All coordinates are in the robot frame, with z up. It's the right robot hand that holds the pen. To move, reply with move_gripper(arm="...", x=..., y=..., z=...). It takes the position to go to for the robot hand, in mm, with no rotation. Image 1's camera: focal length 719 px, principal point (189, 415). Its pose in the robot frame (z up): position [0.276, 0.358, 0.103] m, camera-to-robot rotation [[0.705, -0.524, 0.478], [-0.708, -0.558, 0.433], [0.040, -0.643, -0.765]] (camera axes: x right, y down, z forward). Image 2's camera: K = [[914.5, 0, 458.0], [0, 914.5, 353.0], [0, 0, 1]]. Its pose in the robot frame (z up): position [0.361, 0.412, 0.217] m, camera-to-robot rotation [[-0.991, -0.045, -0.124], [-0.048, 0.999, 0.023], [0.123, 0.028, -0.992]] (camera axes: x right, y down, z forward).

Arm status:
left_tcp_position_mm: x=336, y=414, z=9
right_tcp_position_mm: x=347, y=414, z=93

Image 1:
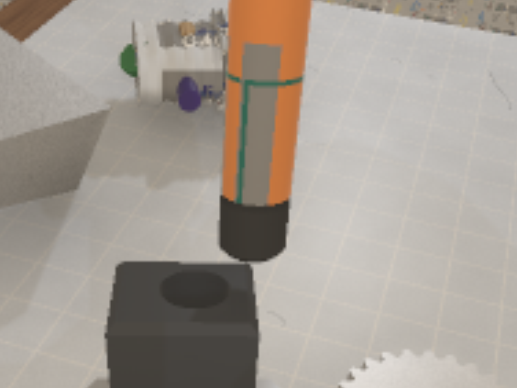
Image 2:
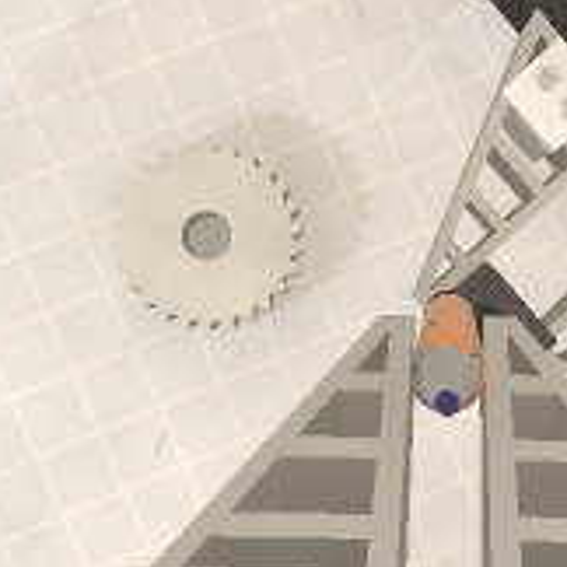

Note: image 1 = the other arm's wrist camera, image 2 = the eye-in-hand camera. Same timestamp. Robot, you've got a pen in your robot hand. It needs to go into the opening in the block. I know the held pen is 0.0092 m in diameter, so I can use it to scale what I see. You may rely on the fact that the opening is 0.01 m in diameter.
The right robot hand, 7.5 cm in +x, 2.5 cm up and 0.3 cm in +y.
move_gripper(arm="right", x=422, y=417, z=118)

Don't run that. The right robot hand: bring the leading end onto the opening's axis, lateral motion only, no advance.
move_gripper(arm="right", x=339, y=417, z=93)
